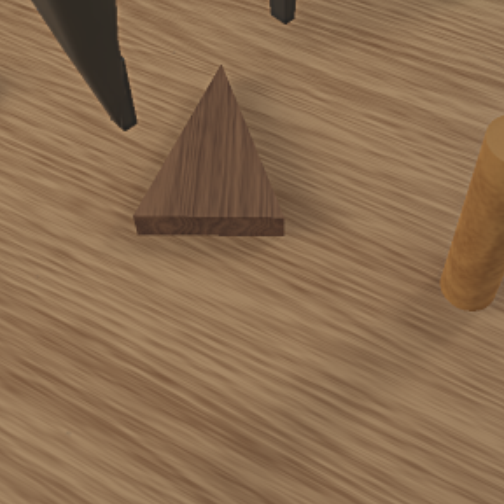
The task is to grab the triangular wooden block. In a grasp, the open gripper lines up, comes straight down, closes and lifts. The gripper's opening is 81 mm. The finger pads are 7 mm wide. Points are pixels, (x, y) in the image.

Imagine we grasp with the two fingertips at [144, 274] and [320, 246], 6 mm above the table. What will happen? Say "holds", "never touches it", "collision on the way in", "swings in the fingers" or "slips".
never touches it
